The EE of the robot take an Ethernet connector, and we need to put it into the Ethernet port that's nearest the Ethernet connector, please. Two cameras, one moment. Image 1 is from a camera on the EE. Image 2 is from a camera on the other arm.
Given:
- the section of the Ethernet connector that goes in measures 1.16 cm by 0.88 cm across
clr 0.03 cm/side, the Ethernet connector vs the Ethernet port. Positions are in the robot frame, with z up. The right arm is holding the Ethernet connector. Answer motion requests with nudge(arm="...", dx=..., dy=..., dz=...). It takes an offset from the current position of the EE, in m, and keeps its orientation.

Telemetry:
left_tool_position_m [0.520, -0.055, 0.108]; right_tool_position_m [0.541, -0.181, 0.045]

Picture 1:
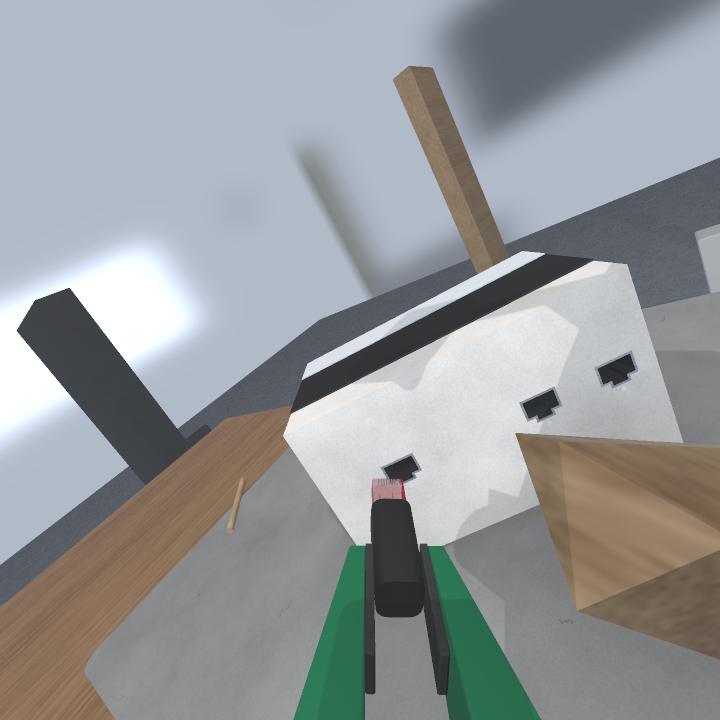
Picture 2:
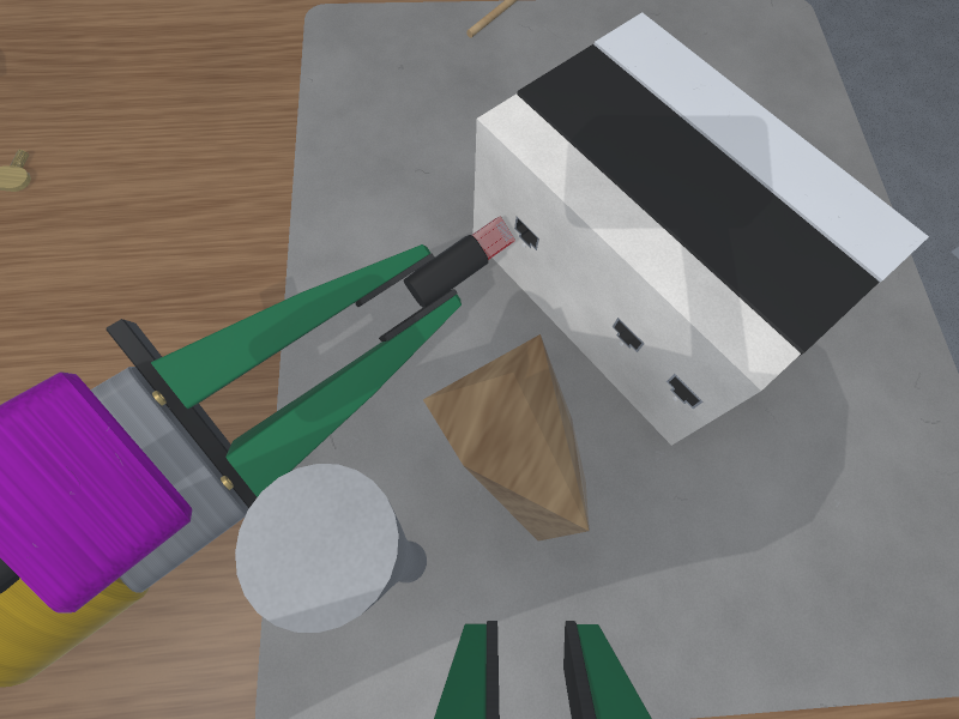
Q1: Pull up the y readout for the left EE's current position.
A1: -0.055 m
